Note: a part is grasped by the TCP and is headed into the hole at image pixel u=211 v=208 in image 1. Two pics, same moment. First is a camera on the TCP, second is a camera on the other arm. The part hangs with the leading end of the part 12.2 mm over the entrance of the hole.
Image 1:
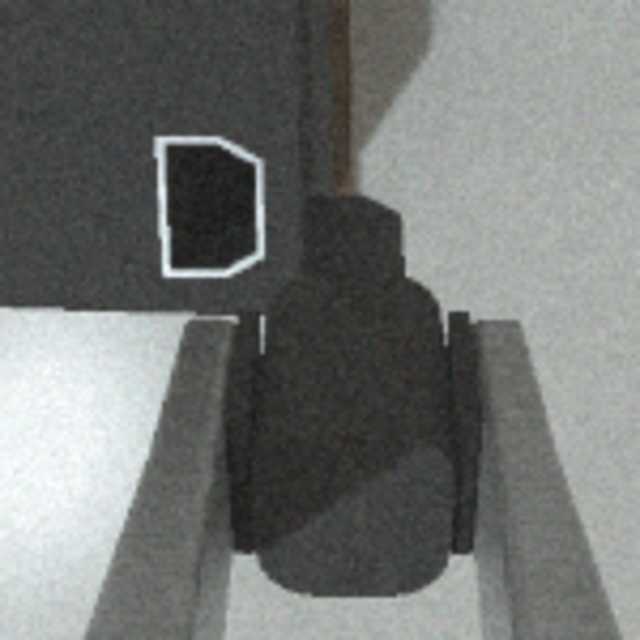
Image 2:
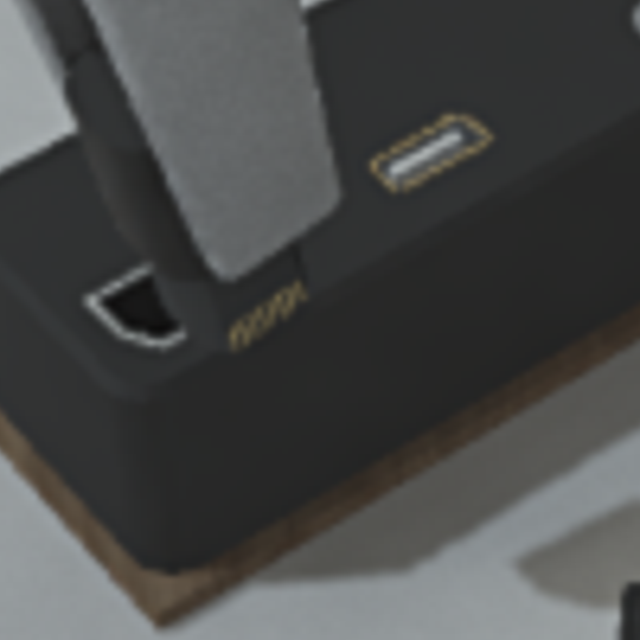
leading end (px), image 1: [353, 255]
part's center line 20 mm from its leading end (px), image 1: [353, 380]
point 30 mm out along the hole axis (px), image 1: [156, 321]
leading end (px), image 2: [245, 300]
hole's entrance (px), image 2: [174, 295]
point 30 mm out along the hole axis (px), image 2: [143, 88]
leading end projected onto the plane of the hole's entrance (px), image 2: [256, 382]
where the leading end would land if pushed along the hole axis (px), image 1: [360, 214]

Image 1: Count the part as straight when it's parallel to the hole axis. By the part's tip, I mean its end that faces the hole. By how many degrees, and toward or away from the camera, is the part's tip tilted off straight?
9.4 degrees, toward the camera.

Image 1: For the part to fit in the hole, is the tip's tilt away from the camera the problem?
No

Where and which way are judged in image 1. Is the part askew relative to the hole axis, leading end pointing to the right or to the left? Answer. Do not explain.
left

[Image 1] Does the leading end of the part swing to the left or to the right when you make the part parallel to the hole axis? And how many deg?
6.2° right

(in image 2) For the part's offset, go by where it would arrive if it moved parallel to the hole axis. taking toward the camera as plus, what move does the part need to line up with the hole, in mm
-14.0 mm

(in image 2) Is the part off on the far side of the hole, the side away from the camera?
No
